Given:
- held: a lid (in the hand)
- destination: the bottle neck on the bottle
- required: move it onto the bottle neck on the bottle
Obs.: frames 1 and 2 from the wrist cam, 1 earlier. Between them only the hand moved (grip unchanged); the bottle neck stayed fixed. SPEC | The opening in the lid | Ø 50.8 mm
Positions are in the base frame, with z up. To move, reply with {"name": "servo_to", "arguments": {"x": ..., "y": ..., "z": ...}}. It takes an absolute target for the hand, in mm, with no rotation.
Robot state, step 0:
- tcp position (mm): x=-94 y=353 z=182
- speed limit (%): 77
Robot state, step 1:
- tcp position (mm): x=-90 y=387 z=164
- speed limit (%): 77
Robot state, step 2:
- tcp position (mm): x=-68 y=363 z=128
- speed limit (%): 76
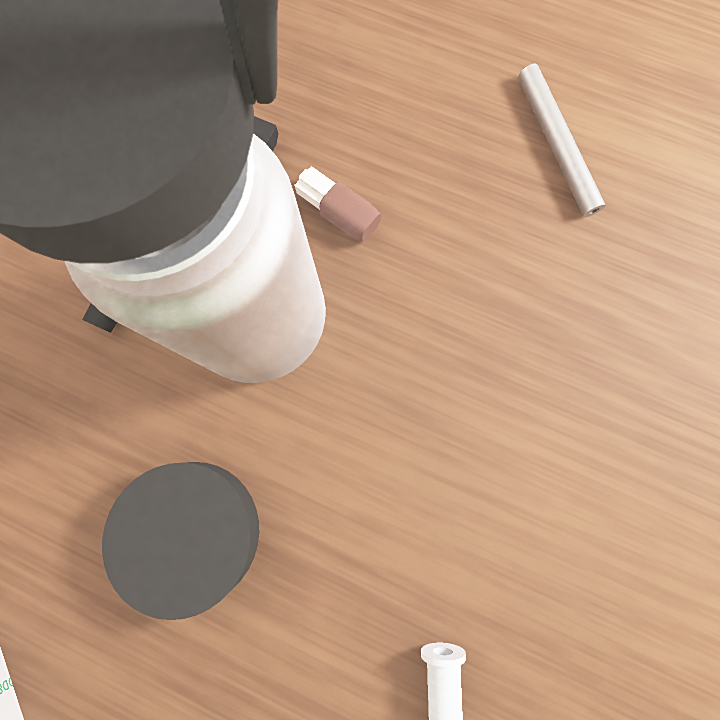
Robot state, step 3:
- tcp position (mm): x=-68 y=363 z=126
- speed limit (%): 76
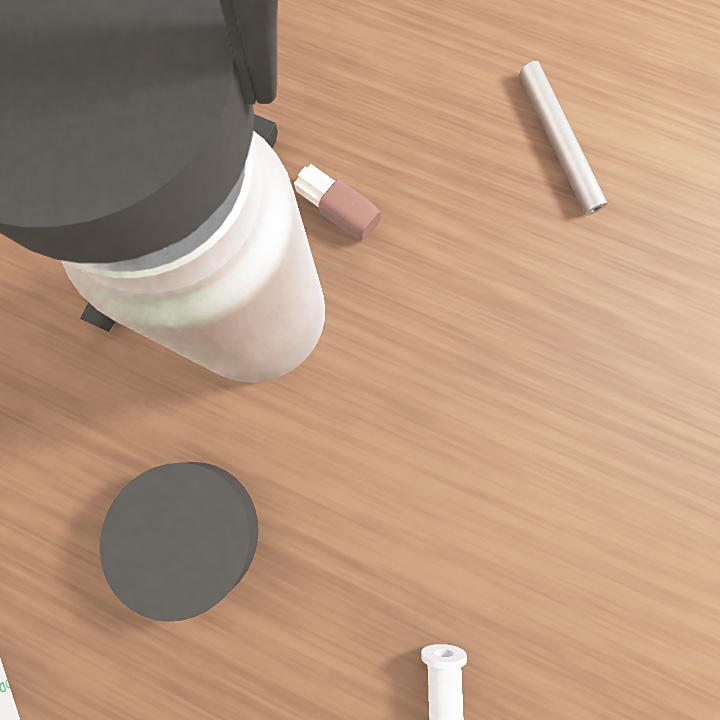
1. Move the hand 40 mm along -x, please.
{"name": "servo_to", "arguments": {"x": -108, "y": 363, "z": 126}}
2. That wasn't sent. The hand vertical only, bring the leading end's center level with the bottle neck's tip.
{"name": "servo_to", "arguments": {"x": -68, "y": 363, "z": 114}}
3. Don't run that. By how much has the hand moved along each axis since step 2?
x=0 y=0 z=-2
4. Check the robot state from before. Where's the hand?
x=-68 y=363 z=126
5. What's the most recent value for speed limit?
76%
